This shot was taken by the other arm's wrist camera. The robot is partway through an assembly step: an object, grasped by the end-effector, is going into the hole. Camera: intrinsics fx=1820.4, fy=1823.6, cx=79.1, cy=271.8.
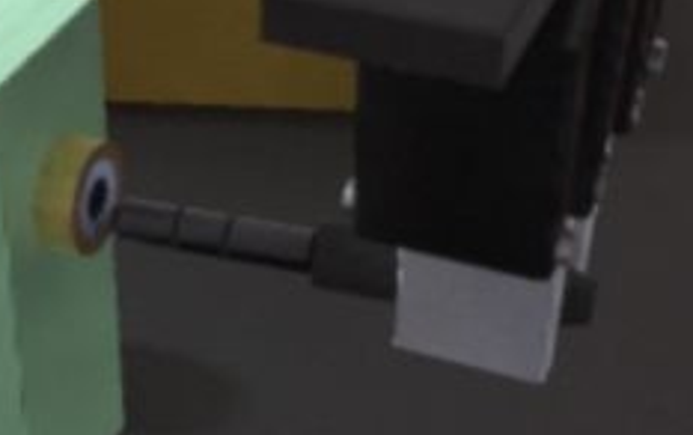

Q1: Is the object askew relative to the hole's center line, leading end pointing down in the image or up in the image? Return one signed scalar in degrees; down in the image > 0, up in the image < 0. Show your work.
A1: Leading end at [117, 217]
50 mm back along its center line: [459, 278]
If it were straight, that would be at [450, 287]
The difference has a component of 10.9 px up in the image
At about 7.27 px/mm, that's 10.9 / 7.27 = 1.5 mm
Its back end leans asin(1.5 / 50) = 2° that way, so its leading end points down in the image
Answer: 2
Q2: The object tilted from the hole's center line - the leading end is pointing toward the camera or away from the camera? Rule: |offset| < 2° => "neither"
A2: Toward
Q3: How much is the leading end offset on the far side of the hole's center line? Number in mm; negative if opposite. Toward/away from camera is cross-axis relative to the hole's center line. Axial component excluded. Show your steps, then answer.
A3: Leading end at [117, 217], hole at [97, 199]
Gap along the axis ≈ 1.9 mm
Pushed straight in, it lands at [106, 215]
Its miss has a component of 11.4 px away from the camera
Scale that way ≈ 2.67 px/mm
Offset = 11.4 / 2.67 = 4.3 mm
Answer: 4.3
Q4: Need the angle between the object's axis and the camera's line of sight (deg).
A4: 76°
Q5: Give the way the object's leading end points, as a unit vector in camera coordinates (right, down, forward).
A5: [-0.95, -0.18, 0.26]
